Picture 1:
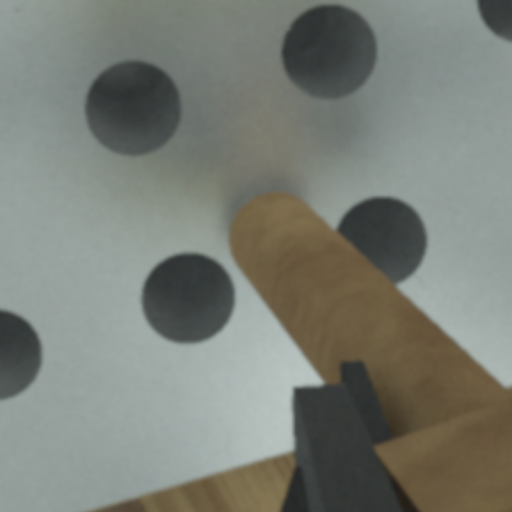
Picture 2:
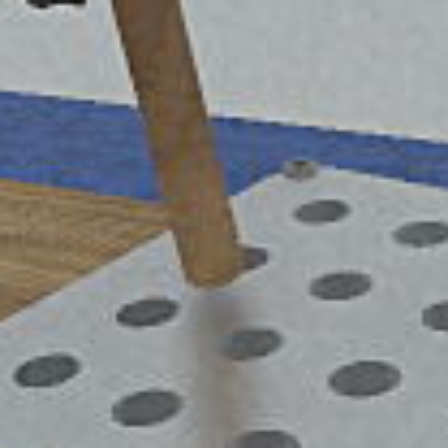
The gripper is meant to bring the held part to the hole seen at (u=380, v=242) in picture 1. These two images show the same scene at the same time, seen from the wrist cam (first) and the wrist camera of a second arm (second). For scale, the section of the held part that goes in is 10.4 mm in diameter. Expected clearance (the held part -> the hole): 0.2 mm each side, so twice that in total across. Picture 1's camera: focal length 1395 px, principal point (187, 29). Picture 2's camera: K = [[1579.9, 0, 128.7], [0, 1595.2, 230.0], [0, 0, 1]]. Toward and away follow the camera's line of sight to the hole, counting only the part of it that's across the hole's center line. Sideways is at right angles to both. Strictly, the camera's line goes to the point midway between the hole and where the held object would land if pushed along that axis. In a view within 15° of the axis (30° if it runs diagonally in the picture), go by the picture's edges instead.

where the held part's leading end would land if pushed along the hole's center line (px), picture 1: (269, 229)
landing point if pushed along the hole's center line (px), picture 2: (218, 290)
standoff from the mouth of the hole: 3 mm
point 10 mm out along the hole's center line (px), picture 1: (399, 267)
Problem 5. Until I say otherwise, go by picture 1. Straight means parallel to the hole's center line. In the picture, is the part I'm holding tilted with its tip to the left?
Yes
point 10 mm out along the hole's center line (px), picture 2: (138, 257)
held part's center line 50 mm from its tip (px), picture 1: (423, 403)
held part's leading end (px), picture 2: (216, 276)
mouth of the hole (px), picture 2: (147, 312)
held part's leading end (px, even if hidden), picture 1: (271, 235)
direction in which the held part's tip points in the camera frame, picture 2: [0.25, 0.87, 0.42]
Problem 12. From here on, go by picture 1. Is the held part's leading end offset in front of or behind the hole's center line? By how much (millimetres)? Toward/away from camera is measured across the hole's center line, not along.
in front, 8 mm
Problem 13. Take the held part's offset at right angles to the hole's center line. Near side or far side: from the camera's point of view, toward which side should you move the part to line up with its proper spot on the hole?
Far side
